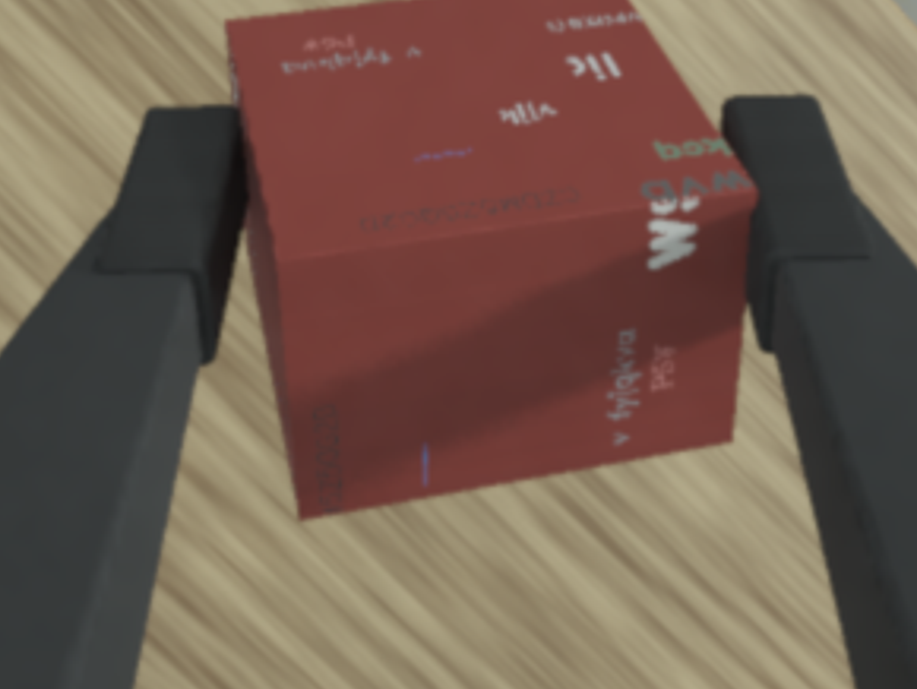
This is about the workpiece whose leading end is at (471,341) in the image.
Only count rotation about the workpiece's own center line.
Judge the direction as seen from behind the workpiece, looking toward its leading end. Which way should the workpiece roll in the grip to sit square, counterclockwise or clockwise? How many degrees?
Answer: Clockwise, 13°

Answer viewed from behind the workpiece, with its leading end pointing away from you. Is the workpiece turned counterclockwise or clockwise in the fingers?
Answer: Counterclockwise

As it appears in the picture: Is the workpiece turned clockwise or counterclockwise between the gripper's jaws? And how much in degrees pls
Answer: Counterclockwise, 13°

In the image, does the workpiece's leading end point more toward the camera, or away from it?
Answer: Away
